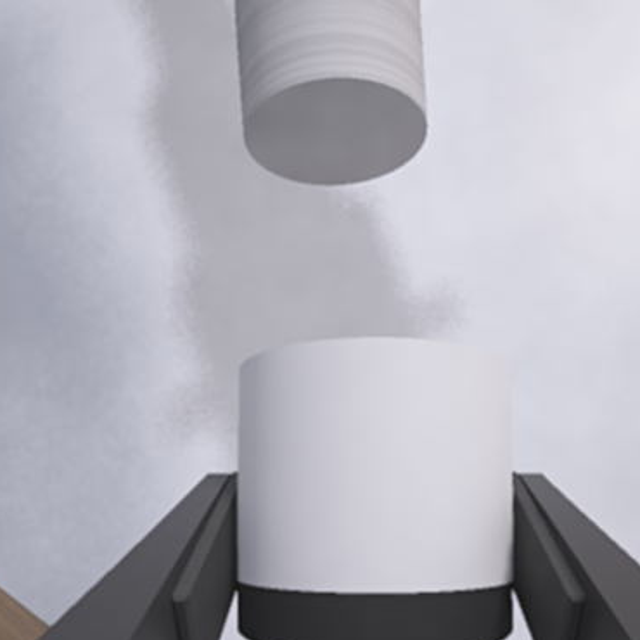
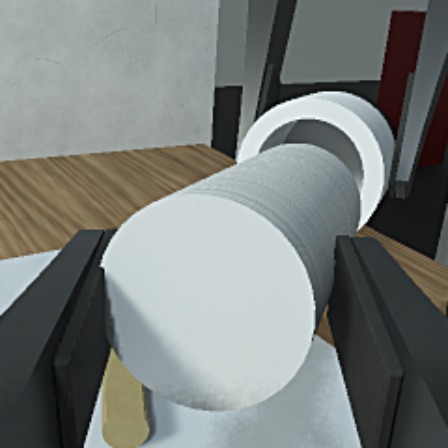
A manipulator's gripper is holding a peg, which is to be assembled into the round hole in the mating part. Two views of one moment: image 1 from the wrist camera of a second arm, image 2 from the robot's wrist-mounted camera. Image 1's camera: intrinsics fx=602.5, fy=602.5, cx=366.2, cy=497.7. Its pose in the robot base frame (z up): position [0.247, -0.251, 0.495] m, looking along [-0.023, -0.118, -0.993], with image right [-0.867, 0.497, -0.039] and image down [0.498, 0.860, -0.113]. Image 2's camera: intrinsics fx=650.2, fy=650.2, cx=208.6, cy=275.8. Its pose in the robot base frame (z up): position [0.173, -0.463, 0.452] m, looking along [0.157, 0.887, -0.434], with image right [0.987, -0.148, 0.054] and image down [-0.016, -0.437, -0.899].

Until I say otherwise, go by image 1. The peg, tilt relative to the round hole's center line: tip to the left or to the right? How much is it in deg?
4° right
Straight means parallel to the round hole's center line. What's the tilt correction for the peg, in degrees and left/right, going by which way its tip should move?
4° left
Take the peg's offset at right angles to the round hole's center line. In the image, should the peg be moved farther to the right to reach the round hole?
Yes
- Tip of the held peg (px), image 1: [336, 139]
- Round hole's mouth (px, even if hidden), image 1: [374, 377]
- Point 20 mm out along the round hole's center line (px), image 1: [374, 260]
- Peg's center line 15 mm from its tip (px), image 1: [330, 51]
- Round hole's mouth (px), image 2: [307, 175]
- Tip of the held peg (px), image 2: [295, 208]
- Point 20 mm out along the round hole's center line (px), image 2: [290, 188]
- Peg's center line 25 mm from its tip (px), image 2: [274, 230]
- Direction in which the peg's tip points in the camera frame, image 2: [0.29, -0.28, 0.92]
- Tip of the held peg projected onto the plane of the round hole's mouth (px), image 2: [328, 178]
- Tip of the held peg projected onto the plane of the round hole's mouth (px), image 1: [335, 377]
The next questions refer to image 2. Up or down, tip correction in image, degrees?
Up 3°
